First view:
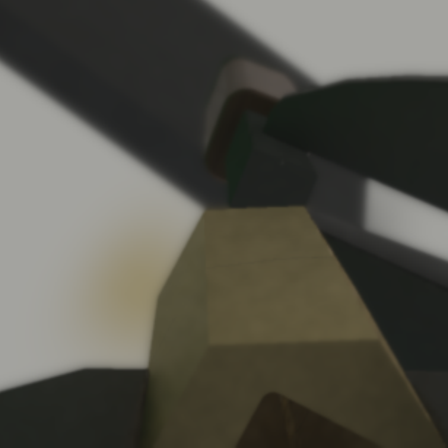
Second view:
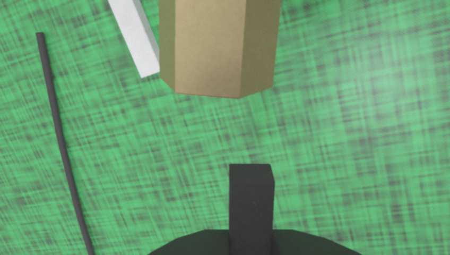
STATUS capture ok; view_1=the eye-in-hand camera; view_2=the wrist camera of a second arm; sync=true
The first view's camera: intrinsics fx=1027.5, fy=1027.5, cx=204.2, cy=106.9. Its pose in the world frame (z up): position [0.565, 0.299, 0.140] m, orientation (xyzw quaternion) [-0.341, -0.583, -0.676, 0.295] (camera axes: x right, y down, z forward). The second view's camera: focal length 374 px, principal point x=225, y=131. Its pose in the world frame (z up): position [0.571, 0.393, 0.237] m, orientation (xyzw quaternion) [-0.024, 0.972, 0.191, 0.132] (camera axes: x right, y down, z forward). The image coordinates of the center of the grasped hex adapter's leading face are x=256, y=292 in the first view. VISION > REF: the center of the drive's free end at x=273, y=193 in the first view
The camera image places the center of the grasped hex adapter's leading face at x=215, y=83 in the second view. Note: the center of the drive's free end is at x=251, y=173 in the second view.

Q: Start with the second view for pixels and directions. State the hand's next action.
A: Swing the grasped hex adapter's tail end 3° left, pivoting on its leading end. Turn it 7° counterclockwise, as seen from its tail end. Shift the grasped hex adapter 8 mm right. Then push it straight on.
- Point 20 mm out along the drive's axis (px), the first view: x=283, y=233
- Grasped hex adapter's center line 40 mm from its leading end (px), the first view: x=287, y=435
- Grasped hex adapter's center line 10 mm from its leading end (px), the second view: x=217, y=31
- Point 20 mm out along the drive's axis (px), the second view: x=253, y=83
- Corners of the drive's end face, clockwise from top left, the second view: x=228, y=163, x=270, y=163, x=275, y=184, x=229, y=184
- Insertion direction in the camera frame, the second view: [0.00, 0.93, 0.37]
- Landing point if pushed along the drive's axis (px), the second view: x=216, y=172
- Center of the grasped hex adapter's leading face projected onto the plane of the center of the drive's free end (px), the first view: x=250, y=244
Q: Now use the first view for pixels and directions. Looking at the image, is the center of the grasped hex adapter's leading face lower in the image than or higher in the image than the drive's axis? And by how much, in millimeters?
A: Lower, 7 mm
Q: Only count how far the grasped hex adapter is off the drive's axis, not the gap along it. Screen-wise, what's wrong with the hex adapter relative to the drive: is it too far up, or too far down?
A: It's too far down on the screen.
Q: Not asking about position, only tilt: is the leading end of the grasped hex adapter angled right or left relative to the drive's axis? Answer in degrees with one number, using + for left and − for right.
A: 1
